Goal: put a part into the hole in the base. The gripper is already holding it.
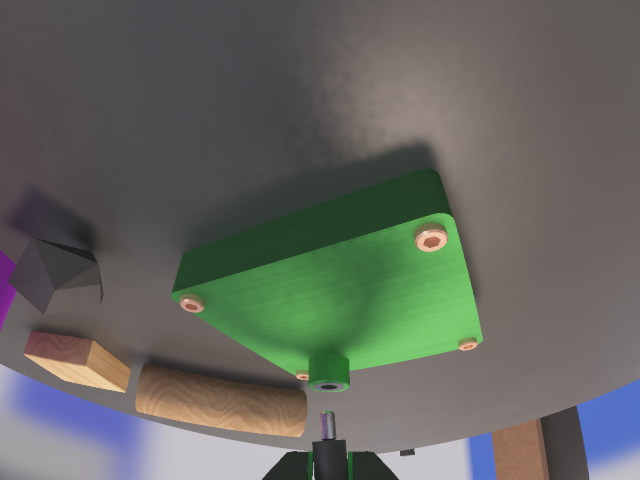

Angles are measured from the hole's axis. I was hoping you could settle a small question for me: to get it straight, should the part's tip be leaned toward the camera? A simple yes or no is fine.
No
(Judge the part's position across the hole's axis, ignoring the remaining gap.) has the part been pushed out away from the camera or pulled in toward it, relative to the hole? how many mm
pushed out away from the camera, 7 mm
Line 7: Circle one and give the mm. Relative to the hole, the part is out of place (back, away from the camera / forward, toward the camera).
Back, away from the camera, 7 mm
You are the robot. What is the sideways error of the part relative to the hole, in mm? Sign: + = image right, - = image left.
-1 mm
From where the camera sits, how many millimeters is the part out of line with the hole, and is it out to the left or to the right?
1 mm, to the left
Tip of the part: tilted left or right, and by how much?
Left by 4°
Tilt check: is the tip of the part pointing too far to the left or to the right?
left
